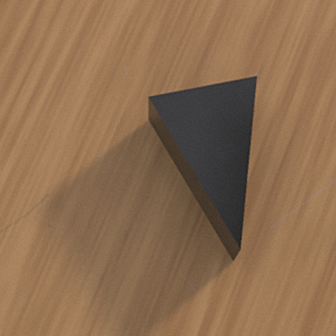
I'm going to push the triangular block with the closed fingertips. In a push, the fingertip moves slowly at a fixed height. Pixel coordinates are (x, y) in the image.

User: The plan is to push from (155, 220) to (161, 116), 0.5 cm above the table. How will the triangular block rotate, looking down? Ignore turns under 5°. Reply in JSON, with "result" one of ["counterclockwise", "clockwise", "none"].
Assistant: {"result": "clockwise"}
